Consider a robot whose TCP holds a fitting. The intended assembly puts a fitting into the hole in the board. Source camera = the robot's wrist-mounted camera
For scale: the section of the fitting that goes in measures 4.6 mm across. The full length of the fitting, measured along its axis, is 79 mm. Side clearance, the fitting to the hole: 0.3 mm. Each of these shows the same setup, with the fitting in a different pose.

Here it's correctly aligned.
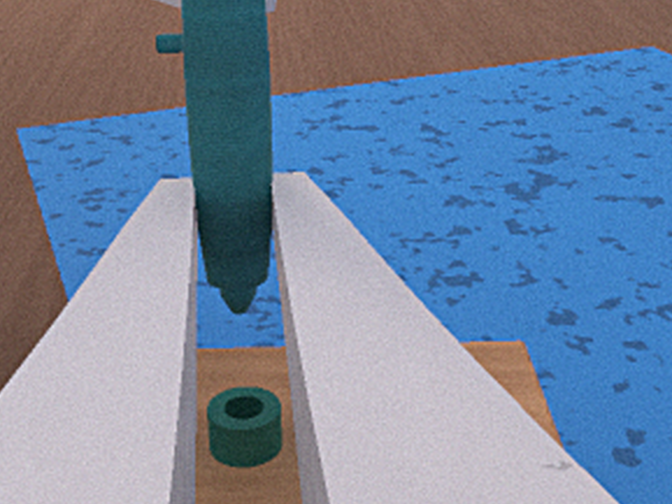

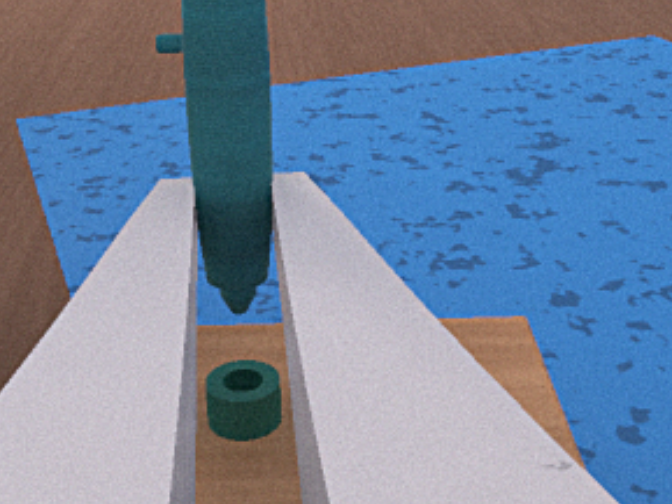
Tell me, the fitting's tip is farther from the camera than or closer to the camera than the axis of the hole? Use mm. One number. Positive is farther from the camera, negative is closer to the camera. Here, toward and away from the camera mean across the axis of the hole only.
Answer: 0.2

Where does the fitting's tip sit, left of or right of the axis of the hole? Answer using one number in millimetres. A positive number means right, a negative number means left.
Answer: 0.0

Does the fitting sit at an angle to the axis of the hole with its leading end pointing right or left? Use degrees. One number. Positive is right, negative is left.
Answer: -0.3
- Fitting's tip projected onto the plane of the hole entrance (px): (243, 379)
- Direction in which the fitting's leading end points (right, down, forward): [0.02, 0.93, 0.37]
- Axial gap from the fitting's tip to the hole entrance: 10.2 mm

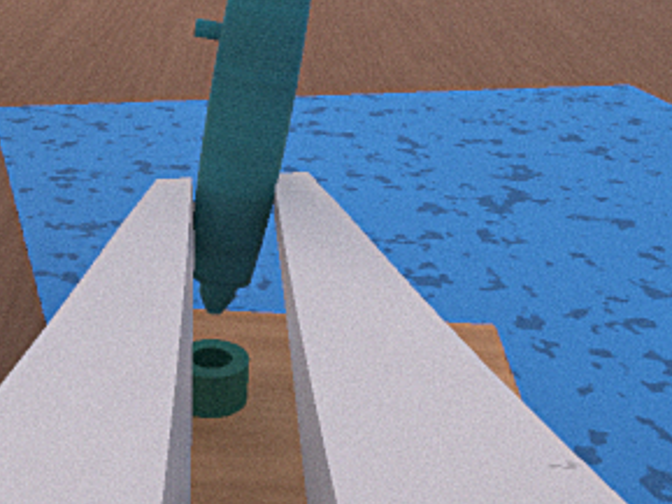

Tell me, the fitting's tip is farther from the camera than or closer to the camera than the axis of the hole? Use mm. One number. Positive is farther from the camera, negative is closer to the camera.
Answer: -1.7

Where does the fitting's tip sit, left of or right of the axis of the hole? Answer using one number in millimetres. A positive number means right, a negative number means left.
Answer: 0.0

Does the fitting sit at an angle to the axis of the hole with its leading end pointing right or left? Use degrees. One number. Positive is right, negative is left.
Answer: -7.0
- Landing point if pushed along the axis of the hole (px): (211, 364)
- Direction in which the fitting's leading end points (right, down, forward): [-0.19, 0.94, 0.28]
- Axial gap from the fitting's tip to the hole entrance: 7.6 mm

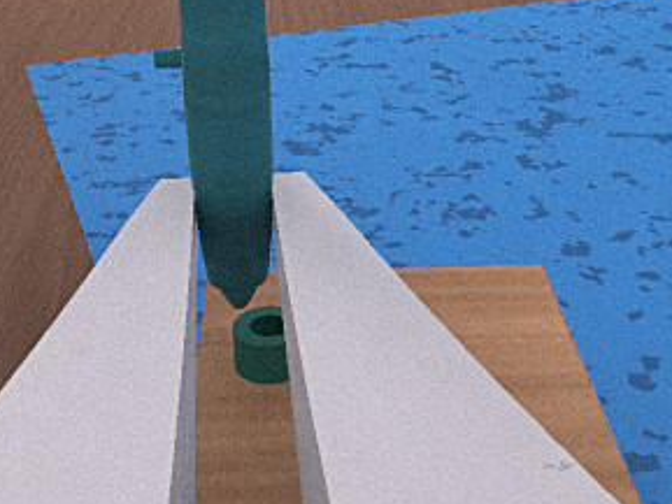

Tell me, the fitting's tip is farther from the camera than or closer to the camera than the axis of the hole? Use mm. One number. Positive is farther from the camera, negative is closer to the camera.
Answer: -2.1

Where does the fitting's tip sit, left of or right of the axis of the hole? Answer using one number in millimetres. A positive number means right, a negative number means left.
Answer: -3.7

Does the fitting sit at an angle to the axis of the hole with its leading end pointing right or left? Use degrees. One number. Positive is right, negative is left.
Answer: 0.3
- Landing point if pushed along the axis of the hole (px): (241, 335)
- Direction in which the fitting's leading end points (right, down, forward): [0.01, 0.86, 0.51]
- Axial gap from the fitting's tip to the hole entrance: 4.8 mm

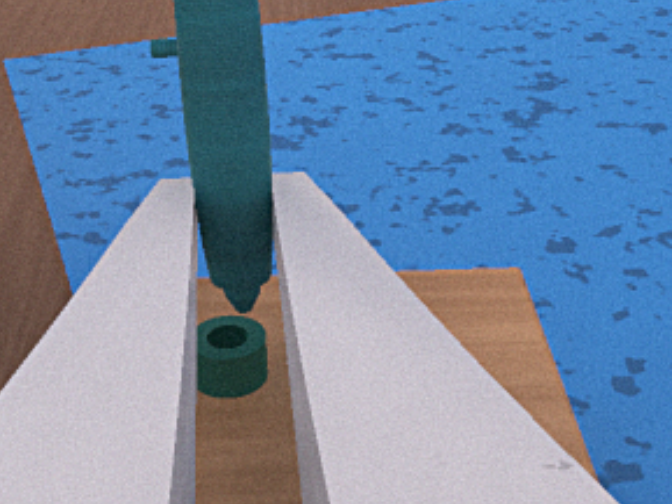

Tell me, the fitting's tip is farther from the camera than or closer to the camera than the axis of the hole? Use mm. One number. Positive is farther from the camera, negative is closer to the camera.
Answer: 1.8

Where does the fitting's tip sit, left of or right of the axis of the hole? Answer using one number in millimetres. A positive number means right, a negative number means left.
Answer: 2.3

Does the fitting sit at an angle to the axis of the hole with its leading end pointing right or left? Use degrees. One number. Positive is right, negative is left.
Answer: 1.3
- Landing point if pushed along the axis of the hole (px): (244, 327)
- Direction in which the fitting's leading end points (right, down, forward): [0.05, 0.92, 0.40]
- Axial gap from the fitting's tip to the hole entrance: 2.7 mm

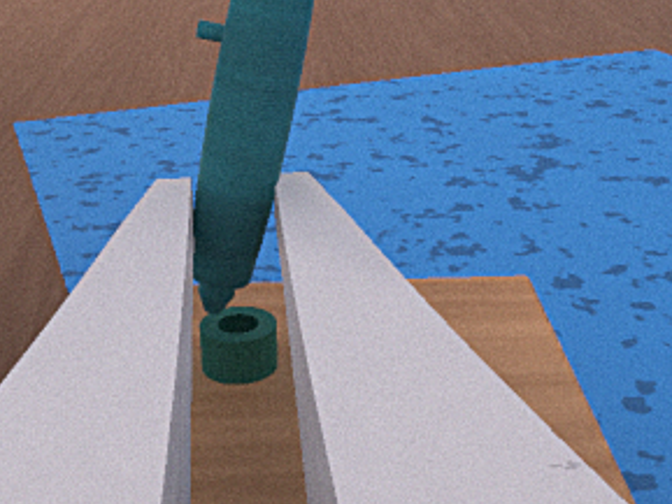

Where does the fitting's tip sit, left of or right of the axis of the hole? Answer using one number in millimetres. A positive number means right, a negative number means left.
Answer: -3.1

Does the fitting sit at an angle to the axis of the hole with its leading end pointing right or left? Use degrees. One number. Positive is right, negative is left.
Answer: -12.8
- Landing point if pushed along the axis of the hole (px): (213, 324)
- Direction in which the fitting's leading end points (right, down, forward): [-0.20, 0.93, 0.30]
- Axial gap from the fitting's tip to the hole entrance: 2.0 mm

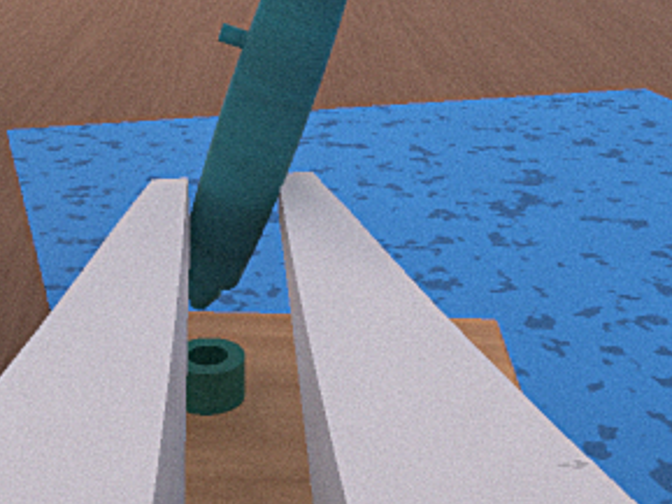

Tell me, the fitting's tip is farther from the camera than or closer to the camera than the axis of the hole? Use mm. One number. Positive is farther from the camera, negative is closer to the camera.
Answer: -1.2

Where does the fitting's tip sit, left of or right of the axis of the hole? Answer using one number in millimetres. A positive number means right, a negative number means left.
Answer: -1.3

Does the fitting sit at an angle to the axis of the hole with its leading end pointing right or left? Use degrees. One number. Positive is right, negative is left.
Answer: -16.9
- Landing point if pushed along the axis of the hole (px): (197, 360)
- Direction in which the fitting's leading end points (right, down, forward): [-0.33, 0.88, 0.35]
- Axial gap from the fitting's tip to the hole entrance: 7.7 mm

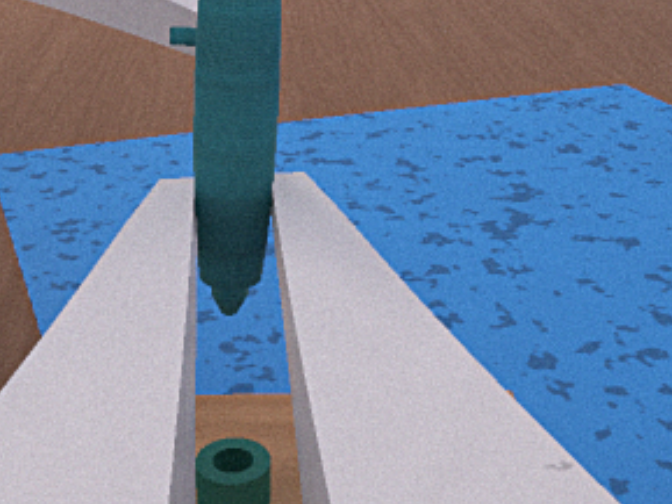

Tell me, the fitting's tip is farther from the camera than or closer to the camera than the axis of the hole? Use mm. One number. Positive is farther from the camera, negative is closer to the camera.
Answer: 4.1

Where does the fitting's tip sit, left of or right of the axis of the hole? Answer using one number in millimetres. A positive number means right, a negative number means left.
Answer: -0.2

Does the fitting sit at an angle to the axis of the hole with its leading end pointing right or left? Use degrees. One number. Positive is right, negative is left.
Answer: -2.7
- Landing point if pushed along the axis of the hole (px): (231, 441)
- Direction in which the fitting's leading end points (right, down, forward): [-0.06, 0.94, 0.32]
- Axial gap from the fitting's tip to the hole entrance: 19.3 mm
